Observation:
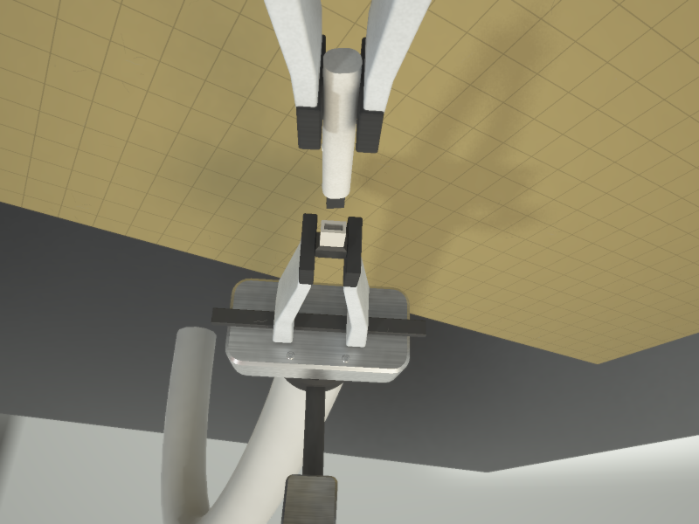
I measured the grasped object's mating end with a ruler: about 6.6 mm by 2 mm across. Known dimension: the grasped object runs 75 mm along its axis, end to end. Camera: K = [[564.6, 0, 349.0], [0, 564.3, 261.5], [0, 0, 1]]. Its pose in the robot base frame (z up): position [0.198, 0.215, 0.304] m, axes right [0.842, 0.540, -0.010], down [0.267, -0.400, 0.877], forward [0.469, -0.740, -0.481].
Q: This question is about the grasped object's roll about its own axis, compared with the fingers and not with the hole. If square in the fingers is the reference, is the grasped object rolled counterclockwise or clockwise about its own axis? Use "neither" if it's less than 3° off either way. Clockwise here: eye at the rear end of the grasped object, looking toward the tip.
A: Counterclockwise
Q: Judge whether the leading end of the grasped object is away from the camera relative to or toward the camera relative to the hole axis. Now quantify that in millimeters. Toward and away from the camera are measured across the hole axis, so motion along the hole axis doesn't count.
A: Away, 3.8 mm
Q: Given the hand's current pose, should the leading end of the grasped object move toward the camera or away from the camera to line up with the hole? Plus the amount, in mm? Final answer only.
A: Toward, 3.8 mm
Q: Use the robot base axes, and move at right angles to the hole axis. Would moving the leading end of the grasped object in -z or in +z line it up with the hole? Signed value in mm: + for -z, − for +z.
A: -3.7
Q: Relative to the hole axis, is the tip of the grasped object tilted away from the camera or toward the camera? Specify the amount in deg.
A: Toward, 2°
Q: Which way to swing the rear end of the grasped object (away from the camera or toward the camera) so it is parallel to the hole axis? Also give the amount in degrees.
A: Toward, 2°
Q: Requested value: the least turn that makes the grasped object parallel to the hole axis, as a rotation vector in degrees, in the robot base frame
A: [2, 1, -2]
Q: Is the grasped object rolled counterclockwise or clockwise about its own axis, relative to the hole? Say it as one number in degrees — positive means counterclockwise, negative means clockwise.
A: 7
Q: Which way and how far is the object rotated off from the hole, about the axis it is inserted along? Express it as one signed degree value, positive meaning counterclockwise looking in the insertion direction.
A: +7°
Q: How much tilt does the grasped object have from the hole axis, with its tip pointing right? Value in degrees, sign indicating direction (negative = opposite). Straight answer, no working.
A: 2
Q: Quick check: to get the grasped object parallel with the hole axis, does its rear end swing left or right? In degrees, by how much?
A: Right, 2°
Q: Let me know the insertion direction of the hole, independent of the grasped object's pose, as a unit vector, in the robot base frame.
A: [0.47, -0.88, -0.13]
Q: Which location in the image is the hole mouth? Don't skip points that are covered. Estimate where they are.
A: [333, 226]
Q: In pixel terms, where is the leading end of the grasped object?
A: [335, 206]
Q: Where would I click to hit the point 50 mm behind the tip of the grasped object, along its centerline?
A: [339, 122]
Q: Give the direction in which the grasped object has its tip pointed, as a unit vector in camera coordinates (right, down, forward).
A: [-0.05, 0.39, 0.92]
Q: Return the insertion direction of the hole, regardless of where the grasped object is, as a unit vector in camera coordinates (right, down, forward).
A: [-0.08, 0.36, 0.93]
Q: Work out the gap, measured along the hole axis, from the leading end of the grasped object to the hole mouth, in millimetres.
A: 10.1 mm
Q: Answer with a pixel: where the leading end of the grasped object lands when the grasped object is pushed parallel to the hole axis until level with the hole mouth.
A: [333, 217]
